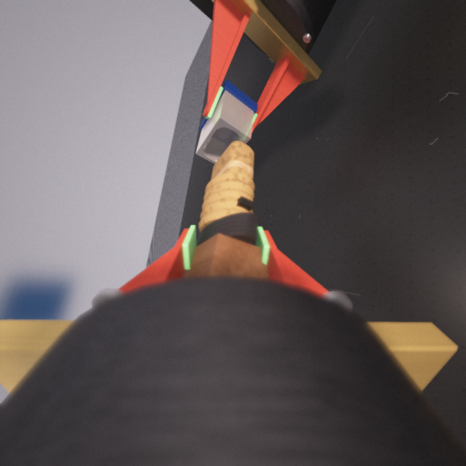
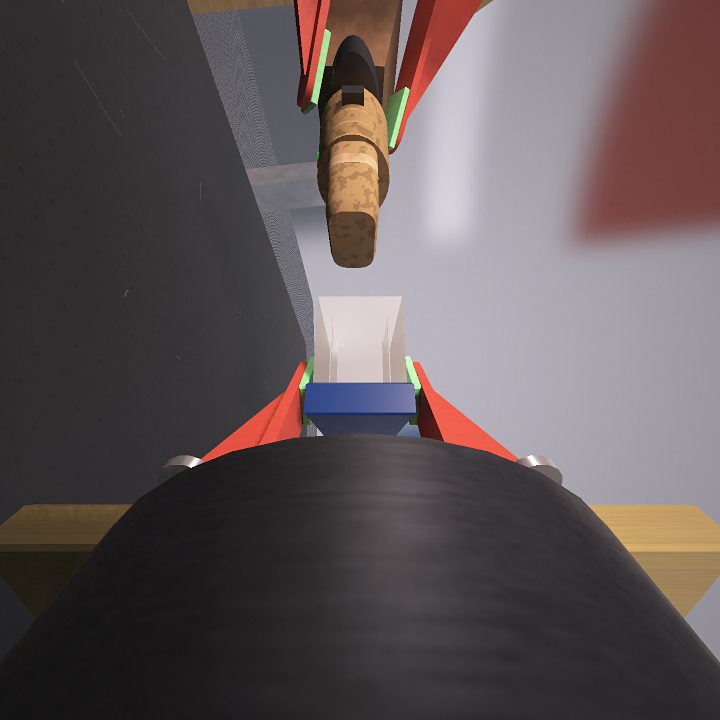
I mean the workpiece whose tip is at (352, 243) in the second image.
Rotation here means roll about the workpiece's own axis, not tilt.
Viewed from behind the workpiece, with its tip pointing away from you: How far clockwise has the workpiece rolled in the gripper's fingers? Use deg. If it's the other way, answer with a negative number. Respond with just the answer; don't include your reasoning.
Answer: +31
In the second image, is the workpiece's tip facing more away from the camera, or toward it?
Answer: toward
